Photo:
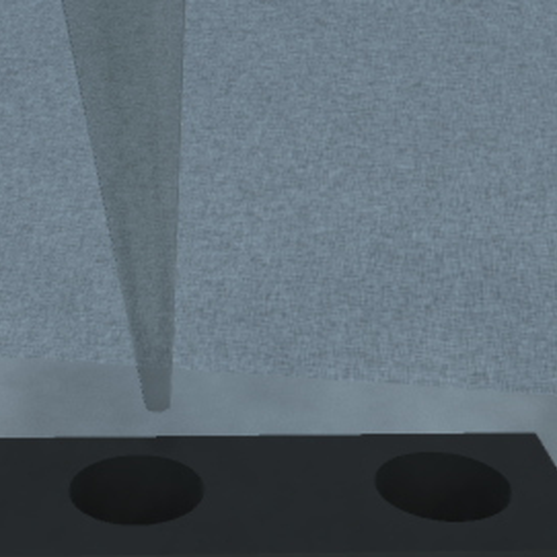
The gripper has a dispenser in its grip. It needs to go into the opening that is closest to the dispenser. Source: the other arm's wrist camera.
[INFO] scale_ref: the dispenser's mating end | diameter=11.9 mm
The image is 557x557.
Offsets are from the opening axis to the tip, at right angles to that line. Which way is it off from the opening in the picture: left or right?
Right

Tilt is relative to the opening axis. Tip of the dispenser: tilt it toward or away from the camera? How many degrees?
Toward, 9°

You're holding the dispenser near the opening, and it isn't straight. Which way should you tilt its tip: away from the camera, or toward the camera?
toward

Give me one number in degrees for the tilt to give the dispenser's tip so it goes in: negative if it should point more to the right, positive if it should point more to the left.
+4°

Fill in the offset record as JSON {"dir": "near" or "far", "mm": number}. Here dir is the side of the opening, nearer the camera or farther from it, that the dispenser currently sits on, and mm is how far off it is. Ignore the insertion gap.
{"dir": "far", "mm": 2.4}

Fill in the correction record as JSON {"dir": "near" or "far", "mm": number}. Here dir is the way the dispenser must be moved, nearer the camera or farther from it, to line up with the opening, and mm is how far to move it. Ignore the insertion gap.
{"dir": "near", "mm": 2.4}

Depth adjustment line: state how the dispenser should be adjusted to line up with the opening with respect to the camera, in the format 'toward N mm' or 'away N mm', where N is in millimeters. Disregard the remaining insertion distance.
toward 2.4 mm
